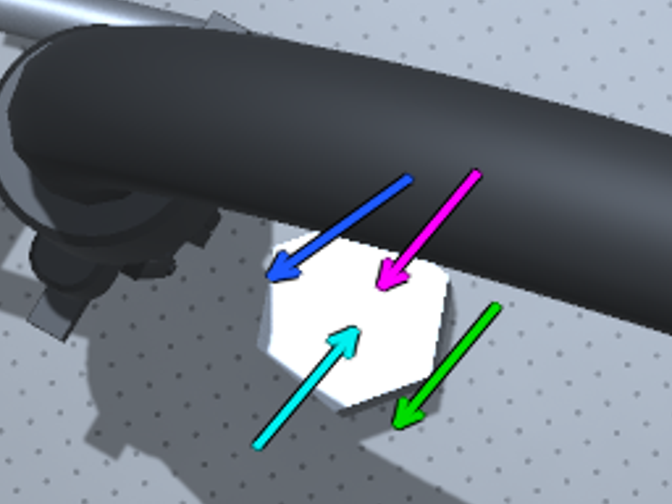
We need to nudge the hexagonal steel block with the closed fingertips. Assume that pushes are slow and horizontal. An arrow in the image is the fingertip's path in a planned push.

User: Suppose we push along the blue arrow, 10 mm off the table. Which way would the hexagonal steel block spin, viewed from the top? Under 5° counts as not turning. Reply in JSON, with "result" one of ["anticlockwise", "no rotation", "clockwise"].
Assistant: {"result": "anticlockwise"}
